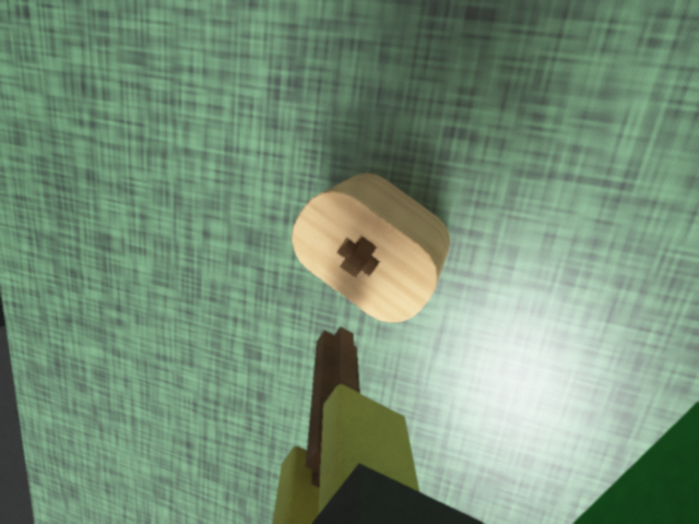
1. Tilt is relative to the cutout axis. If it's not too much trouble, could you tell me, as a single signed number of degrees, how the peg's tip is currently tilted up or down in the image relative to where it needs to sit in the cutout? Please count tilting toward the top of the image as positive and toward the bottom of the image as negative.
+2°
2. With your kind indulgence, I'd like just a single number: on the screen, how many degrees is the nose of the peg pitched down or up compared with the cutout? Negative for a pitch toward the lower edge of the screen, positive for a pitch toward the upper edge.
+2°
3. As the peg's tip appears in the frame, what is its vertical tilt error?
Tip tilted up
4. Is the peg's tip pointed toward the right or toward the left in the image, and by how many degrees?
Toward the left, 18°
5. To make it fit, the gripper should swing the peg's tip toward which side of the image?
Right
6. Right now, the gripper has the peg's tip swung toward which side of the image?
Left
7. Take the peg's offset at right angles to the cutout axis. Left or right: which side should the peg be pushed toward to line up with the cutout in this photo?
right
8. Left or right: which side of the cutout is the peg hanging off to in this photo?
left
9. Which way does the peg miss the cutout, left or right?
left
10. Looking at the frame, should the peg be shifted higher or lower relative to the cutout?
Higher
